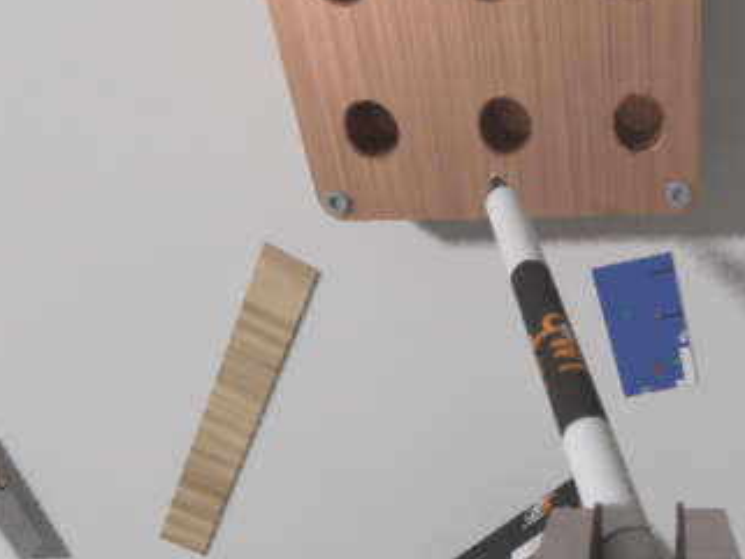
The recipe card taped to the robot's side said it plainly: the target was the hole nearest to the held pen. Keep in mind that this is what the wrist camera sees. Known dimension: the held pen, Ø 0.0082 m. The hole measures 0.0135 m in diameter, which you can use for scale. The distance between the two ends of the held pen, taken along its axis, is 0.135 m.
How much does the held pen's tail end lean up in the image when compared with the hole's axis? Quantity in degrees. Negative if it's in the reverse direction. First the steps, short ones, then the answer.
Leading end at (493, 173)
50 mm back along its center line: (532, 283)
If it were straight, that would be at (451, 241)
The difference has a component of 47.3 px down in the image
At about 5.21 px/mm, that's 47.3 / 5.21 = 9.1 mm
Its tail end leans asin(9.1 / 50) = 10° that way, so its leading end points up in the image
Answer: -10
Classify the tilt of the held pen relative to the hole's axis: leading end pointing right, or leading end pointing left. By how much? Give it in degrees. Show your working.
Leading end at (493, 173)
50 mm back along its center line: (532, 283)
If it were straight, that would be at (451, 241)
The difference has a component of 73.3 px right
At about 5.21 px/mm, that's 73.3 / 5.21 = 14.1 mm
Its tail end leans asin(14.1 / 50) = 16° that way, so its leading end points left
Answer: 16° left
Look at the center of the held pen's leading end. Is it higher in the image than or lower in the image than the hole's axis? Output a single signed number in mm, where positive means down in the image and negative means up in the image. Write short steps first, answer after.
Leading end at (493, 173), hole at (504, 127)
Gap along the axis ≈ 29.5 mm
Pushed straight in, it lands at (511, 145)
Its miss has a component of 17.9 px down in the image
Scale that way ≈ 4.13 px/mm
Offset = 17.9 / 4.13 = 4.3 mm
Answer: 4.3
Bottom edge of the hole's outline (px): (507, 155)
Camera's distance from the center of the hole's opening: 24.1 cm
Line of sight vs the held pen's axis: 24°
